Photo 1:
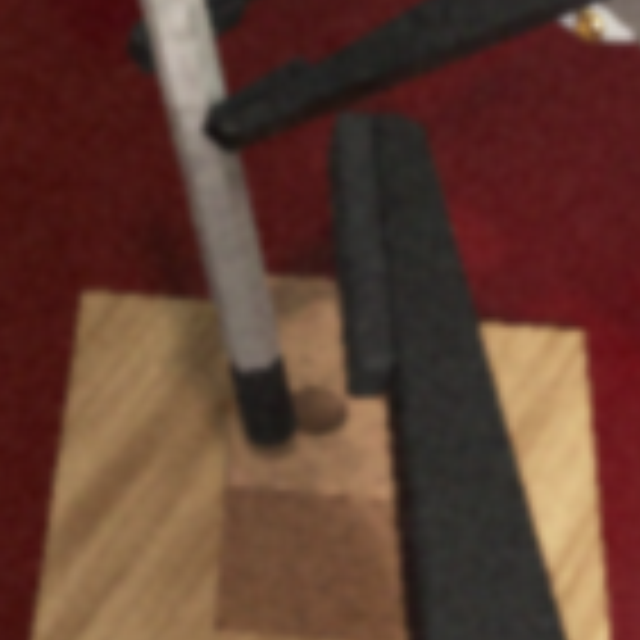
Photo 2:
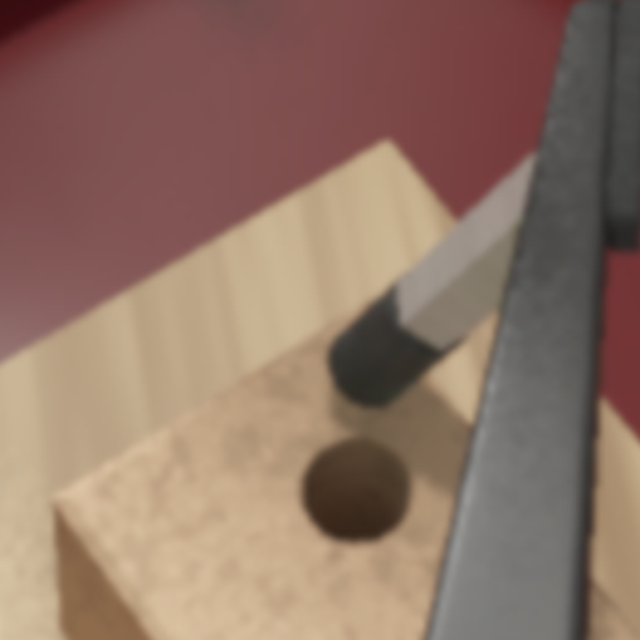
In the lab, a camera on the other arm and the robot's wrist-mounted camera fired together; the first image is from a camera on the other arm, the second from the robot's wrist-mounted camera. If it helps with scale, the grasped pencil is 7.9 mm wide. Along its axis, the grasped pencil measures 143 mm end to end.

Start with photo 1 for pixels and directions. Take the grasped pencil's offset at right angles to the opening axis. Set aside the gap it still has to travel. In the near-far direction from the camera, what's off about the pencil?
It's too near the camera.
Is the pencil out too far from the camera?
No
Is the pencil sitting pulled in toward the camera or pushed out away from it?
Pulled in toward the camera, 8.2 mm.
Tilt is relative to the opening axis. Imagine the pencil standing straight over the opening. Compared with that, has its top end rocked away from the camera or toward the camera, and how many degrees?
Away from the camera, 11 degrees.
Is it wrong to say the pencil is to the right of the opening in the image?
Yes
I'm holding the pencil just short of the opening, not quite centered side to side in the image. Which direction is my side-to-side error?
Leftward.
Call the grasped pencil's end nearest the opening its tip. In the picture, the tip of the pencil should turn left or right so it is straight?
left
